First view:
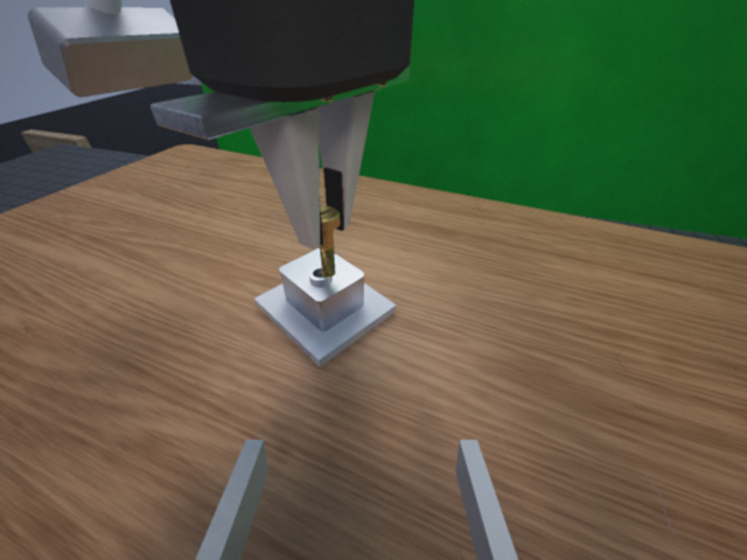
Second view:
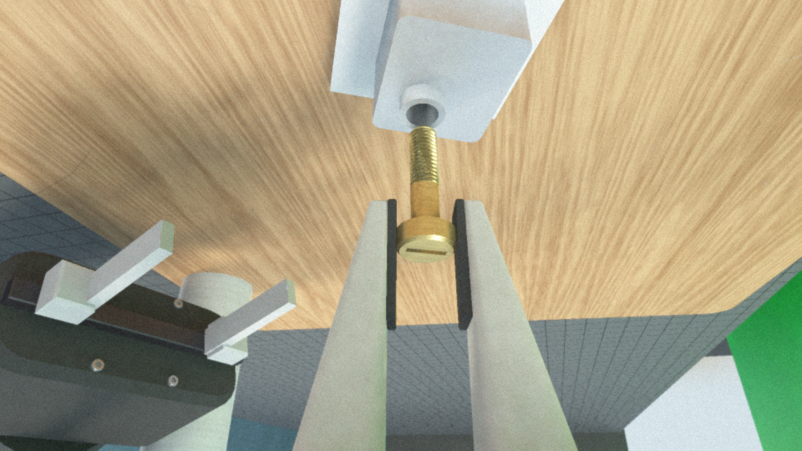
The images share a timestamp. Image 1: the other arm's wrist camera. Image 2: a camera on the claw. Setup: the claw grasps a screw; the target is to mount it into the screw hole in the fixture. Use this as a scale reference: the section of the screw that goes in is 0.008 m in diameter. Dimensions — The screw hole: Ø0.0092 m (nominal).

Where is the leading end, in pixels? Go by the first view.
(328, 273)
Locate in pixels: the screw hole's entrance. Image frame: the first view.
(320, 272)
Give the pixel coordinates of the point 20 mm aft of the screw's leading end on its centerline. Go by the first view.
(326, 243)
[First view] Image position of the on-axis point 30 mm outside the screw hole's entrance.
(315, 227)
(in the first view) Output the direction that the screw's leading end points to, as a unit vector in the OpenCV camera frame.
[-0.02, 0.77, 0.63]
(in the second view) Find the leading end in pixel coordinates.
(422, 134)
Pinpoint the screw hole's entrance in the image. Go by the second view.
(422, 115)
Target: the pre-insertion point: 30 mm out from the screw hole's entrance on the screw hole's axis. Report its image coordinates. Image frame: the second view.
(423, 206)
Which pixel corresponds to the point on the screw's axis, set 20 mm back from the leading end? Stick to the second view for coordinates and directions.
(424, 192)
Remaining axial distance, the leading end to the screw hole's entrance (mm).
1.8 mm
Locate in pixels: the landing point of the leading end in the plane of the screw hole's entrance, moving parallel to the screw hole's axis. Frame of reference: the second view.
(422, 129)
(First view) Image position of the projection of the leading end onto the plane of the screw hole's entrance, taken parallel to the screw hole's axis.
(329, 276)
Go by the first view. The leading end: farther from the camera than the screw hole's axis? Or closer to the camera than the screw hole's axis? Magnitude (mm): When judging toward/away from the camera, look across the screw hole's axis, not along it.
3.8 mm closer
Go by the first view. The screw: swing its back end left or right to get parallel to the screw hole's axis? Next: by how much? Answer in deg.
0 degrees
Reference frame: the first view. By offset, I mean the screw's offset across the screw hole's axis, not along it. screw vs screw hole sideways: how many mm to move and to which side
4.7 mm, left
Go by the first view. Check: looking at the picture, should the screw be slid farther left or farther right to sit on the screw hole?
Farther left
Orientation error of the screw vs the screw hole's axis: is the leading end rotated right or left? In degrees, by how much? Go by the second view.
1 degree left
